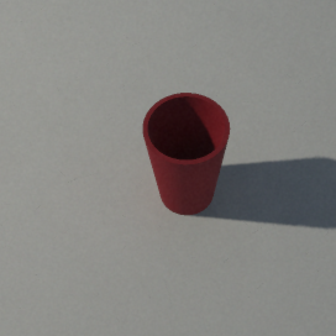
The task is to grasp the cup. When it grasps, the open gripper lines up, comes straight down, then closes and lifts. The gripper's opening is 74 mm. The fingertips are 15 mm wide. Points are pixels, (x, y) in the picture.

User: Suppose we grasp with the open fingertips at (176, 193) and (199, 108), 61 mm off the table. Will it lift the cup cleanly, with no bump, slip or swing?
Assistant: Yes
